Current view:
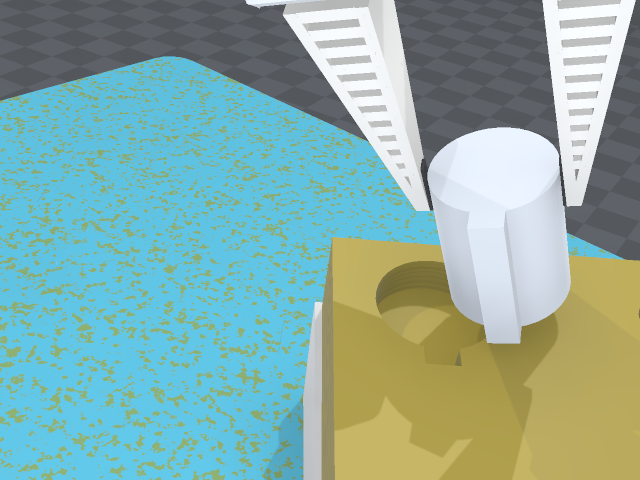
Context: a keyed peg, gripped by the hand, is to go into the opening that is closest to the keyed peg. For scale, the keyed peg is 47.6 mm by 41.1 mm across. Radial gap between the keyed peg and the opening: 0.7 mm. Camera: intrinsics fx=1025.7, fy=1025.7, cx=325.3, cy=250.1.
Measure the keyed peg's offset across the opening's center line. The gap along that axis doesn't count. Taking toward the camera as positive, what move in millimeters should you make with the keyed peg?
11.6 mm
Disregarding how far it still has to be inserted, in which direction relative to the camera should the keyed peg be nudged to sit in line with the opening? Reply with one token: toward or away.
toward
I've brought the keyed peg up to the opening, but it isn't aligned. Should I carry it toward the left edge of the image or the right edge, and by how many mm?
The left edge, 21.9 mm
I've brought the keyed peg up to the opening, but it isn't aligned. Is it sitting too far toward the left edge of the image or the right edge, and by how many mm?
The right edge, 21.9 mm
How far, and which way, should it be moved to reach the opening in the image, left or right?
21.9 mm left
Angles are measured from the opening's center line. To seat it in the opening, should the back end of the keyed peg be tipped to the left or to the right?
right
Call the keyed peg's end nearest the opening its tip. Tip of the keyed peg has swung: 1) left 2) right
2
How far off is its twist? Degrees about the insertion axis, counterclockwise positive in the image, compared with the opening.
-12
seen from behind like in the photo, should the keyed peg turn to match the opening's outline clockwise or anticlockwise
anticlockwise
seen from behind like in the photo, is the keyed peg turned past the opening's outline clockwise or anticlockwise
clockwise
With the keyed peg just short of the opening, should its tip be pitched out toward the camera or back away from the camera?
Out toward the camera
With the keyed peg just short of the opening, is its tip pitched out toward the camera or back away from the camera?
Back away from the camera
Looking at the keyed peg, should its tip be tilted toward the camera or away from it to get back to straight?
toward
